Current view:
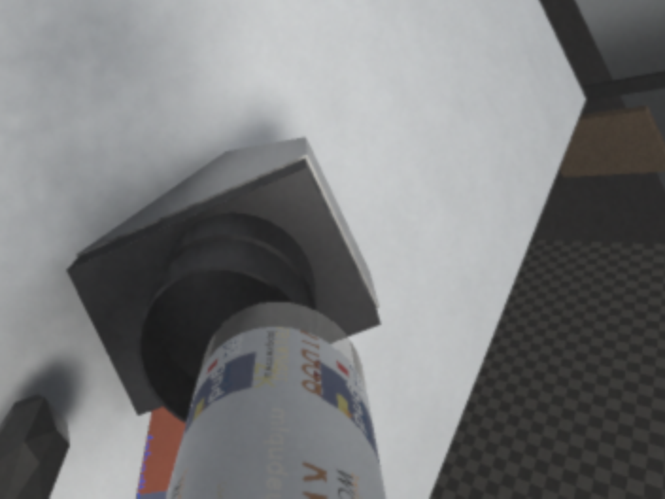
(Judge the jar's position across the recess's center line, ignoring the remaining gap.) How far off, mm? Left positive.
-21.0 mm
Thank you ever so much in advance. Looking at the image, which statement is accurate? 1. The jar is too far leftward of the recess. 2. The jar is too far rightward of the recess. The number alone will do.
2
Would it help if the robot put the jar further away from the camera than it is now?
Yes
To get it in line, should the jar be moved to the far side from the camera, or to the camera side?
To the far side from the camera, 3.8 mm.
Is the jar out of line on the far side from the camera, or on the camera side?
On the camera side, 3.8 mm.
